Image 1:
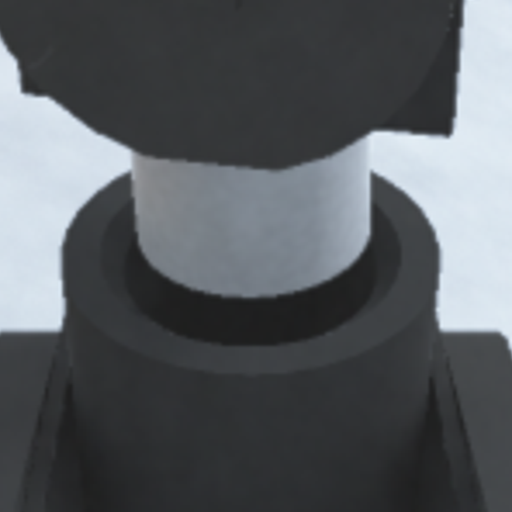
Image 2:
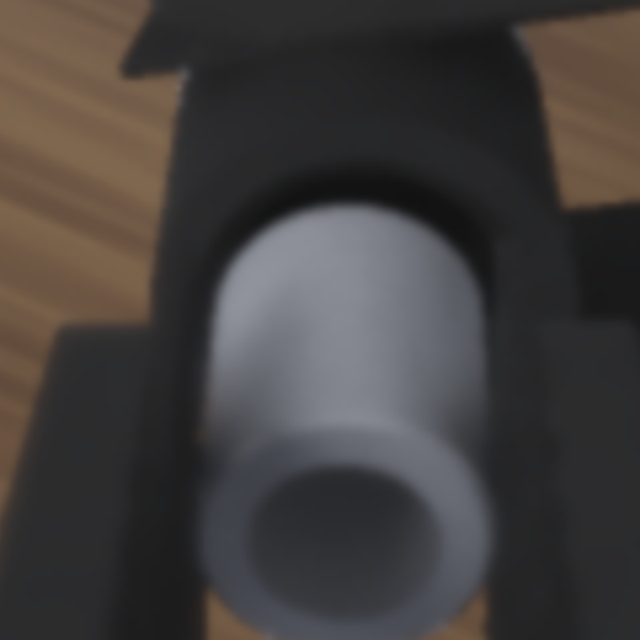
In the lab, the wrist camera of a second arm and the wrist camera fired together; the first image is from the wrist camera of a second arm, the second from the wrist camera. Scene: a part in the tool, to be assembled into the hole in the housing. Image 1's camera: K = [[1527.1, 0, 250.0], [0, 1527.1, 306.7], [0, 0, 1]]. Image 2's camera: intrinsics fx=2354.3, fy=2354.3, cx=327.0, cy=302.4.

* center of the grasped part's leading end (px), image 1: (253, 226)
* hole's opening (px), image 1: (250, 248)
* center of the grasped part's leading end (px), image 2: (349, 323)
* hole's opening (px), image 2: (363, 313)
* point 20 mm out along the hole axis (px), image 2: (366, 552)
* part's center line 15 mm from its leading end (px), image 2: (345, 509)
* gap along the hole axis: 1.0 mm
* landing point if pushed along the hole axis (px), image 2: (349, 313)
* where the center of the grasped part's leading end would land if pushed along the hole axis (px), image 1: (253, 241)
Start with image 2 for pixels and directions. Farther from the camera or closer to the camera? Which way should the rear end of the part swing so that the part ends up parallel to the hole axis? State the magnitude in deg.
closer, 2.3°
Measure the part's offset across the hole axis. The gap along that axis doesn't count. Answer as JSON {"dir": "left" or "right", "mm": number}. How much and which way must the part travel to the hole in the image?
{"dir": "right", "mm": 0.7}
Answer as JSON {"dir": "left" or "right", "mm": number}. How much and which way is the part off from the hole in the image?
{"dir": "left", "mm": 0.7}
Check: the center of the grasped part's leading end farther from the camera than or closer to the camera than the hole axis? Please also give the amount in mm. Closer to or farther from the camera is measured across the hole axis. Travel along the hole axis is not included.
0.0 mm
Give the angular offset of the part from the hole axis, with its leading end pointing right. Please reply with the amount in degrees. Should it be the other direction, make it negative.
0.9
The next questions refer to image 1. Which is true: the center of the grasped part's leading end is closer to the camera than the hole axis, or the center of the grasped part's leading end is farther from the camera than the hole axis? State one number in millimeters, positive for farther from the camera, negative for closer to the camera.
0.6
